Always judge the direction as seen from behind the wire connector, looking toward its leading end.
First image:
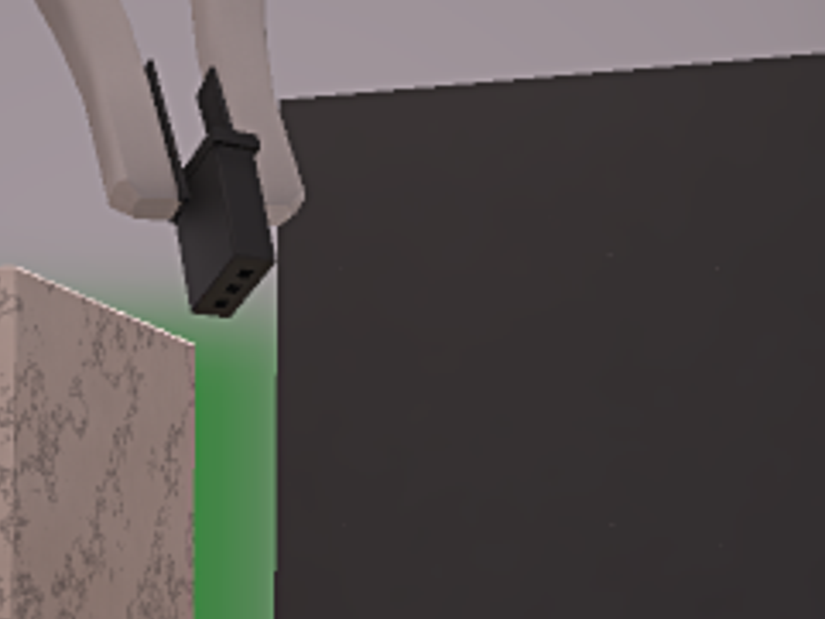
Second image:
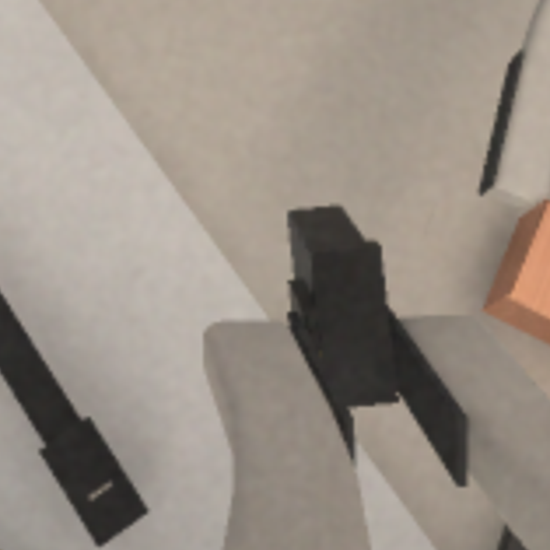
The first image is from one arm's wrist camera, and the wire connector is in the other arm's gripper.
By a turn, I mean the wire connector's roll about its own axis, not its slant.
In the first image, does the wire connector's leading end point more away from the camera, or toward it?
Toward
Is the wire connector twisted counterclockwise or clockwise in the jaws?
Counterclockwise
